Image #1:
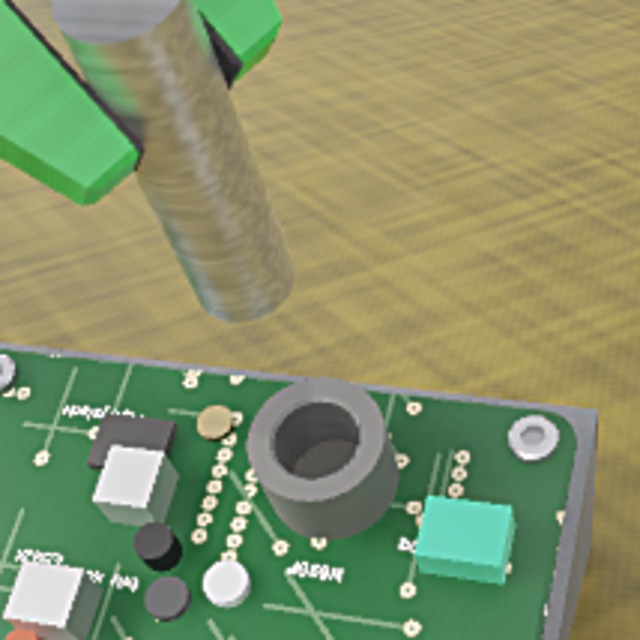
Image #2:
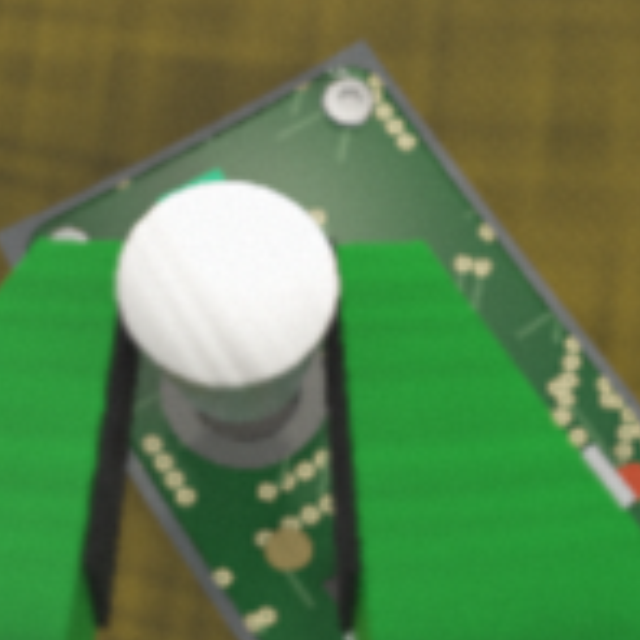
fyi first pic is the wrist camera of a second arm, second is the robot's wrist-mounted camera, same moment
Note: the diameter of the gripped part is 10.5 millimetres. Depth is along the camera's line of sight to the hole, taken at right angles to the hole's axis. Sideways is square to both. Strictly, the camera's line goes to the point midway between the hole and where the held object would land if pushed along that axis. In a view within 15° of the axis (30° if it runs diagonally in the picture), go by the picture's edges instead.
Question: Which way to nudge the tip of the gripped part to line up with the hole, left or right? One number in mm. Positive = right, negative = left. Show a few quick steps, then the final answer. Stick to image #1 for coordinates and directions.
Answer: Tip at [245, 279], hole at [315, 437]
Gap along the axis ≈ 33.2 mm
Pushed straight in, it lands at [314, 436]
Its miss has a component of 0.5 px left
Scale that way ≈ 8.0 px/mm
Offset = 0.5 / 8.0 = 0.1 mm
So: 0.1
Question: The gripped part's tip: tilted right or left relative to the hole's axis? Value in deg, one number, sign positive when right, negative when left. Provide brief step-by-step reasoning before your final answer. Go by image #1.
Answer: Tip at [245, 279]
30 mm back along its center line: [148, 62]
If it were straight, that would be at [149, 61]
The difference has a component of 1.1 px left
At about 12.27 px/mm, that's 1.1 / 12.27 = 0.1 mm
Its back end leans asin(0.1 / 30) = 0° that way
So: 0
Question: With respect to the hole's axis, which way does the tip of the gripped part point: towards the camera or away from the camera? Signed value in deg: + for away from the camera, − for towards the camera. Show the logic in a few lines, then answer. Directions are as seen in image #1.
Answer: If it were straight, the gripped part would be seen about 39° from end-on
It's seen about 39° from end-on
Its back end leans 39 - 39 = 0°
So: 0
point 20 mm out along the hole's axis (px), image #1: [277, 350]
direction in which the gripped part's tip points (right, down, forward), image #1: [0.14, 0.44, 0.88]
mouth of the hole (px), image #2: [245, 389]
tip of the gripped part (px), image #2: [238, 359]
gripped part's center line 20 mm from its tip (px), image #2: [233, 327]
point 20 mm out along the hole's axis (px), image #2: [241, 372]
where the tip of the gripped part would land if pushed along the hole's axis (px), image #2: [244, 390]
